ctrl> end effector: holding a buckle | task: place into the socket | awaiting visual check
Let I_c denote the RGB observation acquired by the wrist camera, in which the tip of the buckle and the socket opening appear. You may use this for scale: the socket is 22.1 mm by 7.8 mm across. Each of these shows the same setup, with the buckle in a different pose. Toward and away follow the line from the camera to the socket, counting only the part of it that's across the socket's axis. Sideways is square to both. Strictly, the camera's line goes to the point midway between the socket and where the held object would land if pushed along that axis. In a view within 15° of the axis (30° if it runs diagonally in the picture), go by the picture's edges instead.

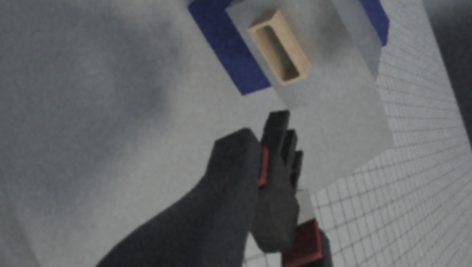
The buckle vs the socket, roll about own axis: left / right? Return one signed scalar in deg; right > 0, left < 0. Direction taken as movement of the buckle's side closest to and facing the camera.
14
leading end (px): (287, 133)
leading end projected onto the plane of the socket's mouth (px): (301, 97)
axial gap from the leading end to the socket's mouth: 20.8 mm

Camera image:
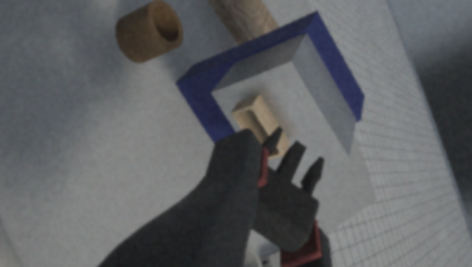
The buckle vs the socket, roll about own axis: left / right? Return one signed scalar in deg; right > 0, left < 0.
-27
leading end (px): (296, 149)
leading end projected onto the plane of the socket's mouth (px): (308, 117)
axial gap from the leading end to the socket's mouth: 20.2 mm

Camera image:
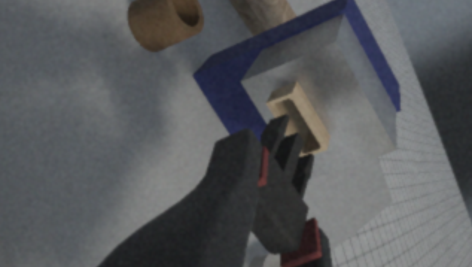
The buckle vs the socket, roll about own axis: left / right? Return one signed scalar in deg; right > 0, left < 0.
0
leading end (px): (292, 139)
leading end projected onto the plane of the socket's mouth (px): (296, 127)
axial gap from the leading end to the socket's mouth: 7.3 mm

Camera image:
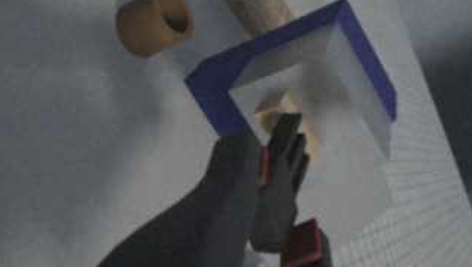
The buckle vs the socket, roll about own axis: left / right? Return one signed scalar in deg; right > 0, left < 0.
20
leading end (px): (296, 136)
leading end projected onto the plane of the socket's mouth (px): (297, 136)
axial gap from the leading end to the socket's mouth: 0.4 mm

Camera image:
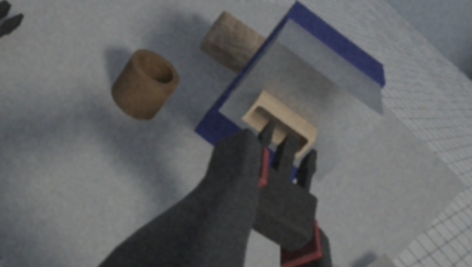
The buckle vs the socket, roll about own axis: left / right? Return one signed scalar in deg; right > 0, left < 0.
0
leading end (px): (288, 142)
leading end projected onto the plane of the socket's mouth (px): (293, 125)
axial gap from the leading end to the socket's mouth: 11.3 mm

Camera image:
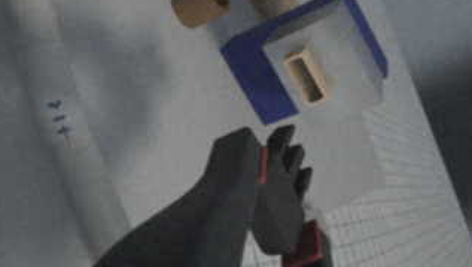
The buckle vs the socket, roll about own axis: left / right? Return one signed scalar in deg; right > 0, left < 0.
7
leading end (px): (294, 149)
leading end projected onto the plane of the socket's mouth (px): (319, 80)
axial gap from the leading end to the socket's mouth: 55.5 mm

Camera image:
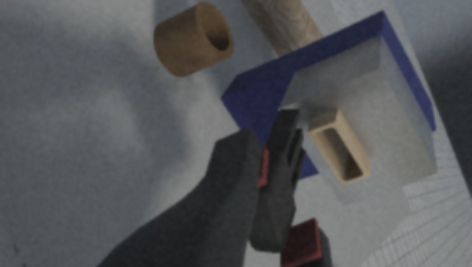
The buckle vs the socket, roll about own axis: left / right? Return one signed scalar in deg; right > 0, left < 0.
24
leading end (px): (293, 132)
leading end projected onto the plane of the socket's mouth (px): (294, 130)
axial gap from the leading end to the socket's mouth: 1.1 mm

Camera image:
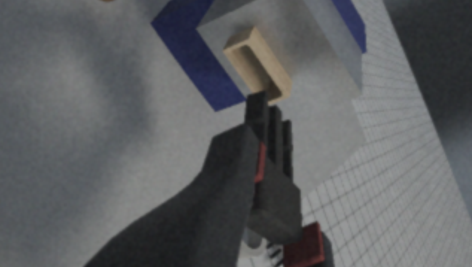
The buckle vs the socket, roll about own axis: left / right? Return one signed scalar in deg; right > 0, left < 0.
7
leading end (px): (269, 109)
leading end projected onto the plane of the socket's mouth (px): (274, 92)
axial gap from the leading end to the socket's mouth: 9.2 mm
